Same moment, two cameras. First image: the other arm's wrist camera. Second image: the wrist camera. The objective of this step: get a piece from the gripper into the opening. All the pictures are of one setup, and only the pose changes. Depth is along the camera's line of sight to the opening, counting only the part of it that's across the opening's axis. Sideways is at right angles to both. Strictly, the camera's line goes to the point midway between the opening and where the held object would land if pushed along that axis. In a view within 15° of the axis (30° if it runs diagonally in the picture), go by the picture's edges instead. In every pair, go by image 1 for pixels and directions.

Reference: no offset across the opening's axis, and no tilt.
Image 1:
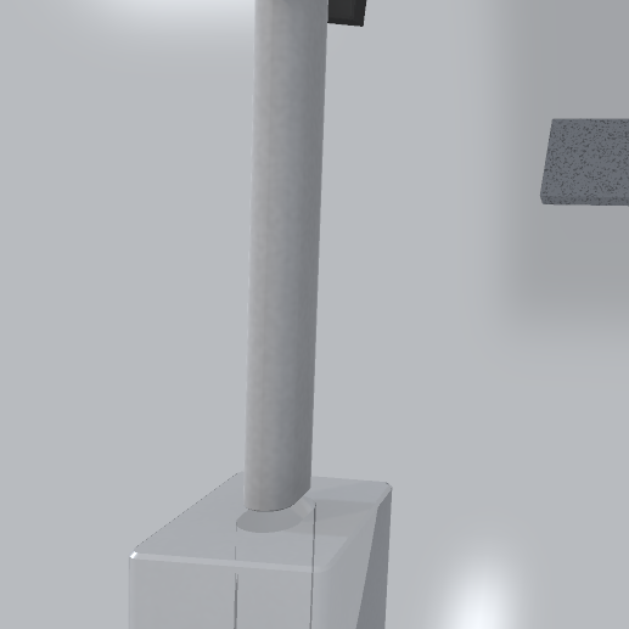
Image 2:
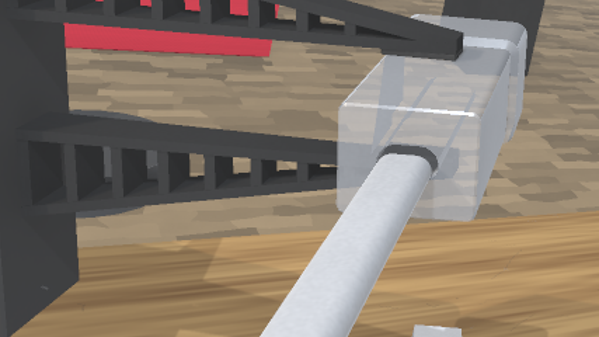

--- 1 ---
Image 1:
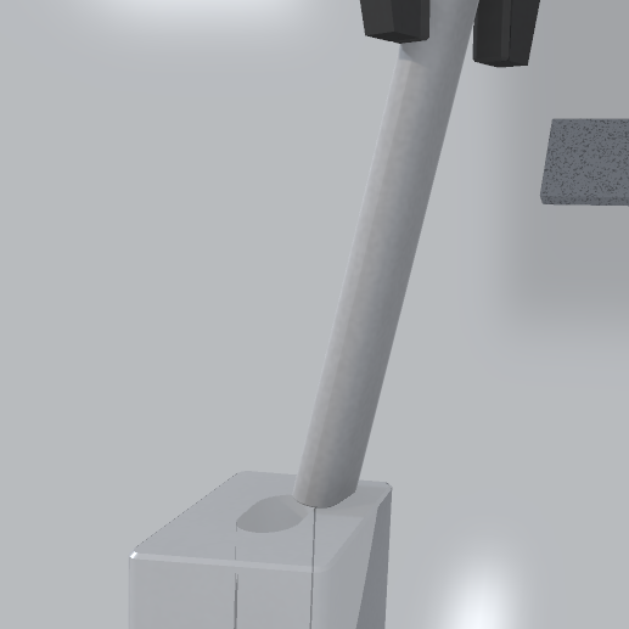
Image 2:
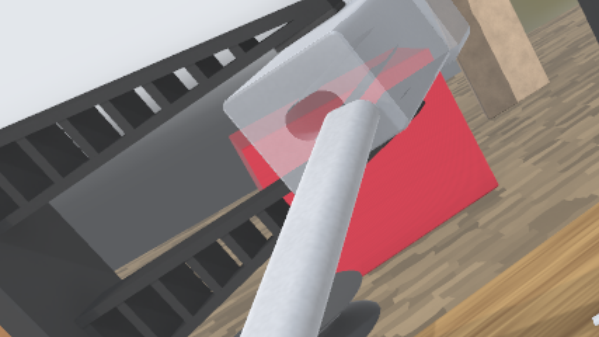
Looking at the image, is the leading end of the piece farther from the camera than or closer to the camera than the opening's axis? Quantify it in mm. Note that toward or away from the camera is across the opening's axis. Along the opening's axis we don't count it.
3 mm farther
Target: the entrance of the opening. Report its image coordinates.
(277, 512)
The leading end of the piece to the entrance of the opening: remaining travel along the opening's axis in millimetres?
1 mm

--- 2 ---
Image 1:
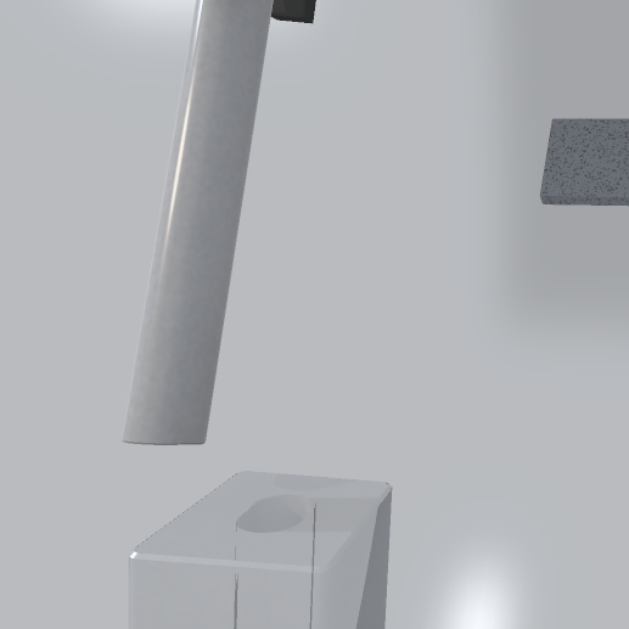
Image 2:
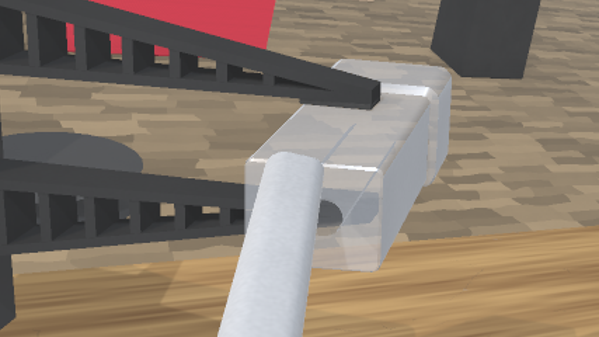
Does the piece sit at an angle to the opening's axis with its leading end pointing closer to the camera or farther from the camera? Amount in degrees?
15° closer
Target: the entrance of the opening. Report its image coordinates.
(277, 512)
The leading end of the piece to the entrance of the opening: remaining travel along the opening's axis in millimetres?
7 mm

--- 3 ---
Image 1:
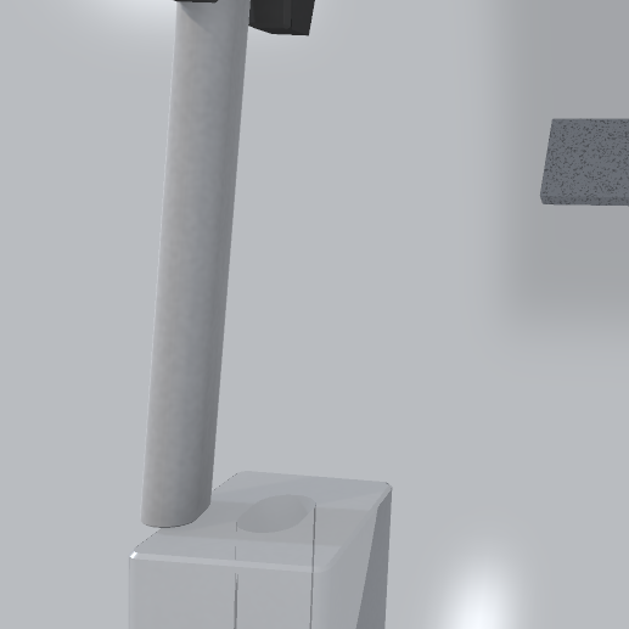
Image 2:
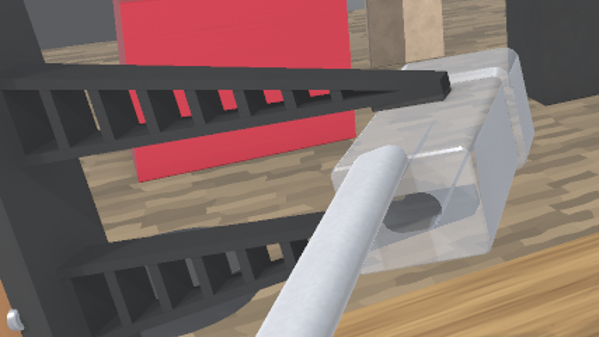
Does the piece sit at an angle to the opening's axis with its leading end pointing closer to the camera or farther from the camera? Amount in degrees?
2° closer
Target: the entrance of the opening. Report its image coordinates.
(277, 512)
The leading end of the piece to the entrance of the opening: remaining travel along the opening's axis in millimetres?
0 mm

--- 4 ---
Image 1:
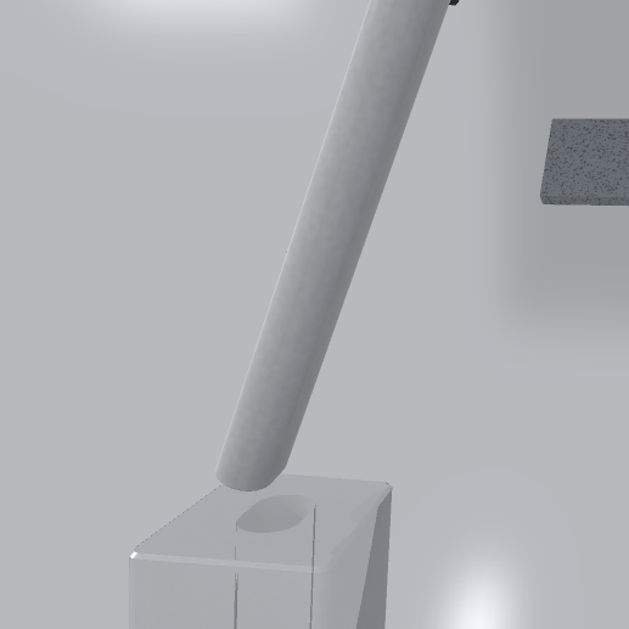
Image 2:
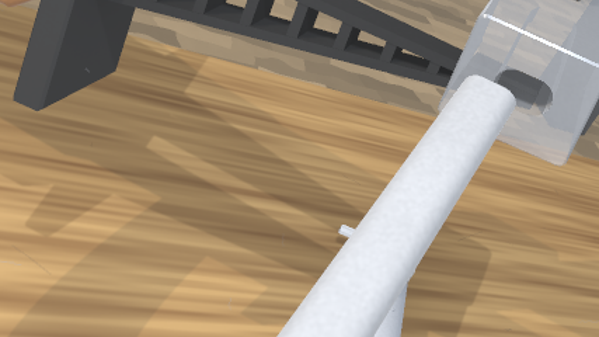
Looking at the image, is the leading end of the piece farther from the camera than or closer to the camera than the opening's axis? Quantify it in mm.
4 mm closer
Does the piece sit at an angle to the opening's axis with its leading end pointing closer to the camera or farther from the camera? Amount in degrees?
13° farther
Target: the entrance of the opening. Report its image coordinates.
(277, 512)
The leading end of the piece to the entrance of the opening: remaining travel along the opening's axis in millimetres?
7 mm

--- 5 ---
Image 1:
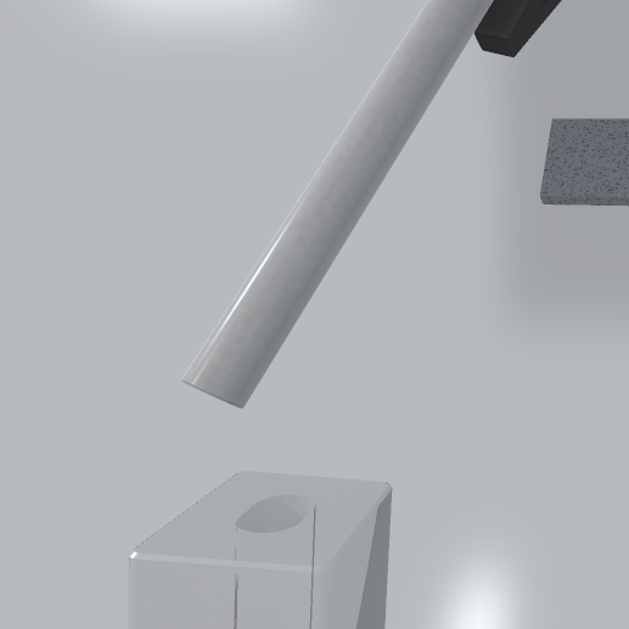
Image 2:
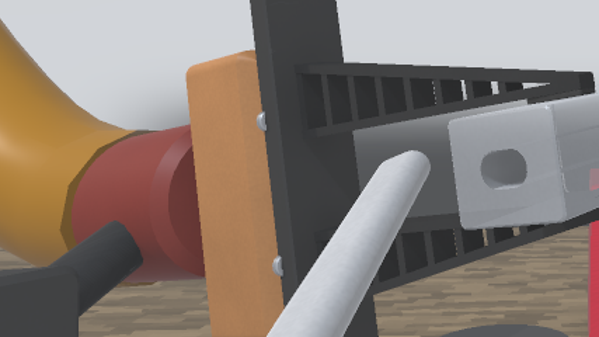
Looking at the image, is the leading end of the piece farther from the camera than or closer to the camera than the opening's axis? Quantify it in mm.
6 mm closer
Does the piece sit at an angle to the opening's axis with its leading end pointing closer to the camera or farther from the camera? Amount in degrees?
16° closer
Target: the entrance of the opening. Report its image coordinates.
(277, 512)
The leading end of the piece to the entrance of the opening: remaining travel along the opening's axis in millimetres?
15 mm
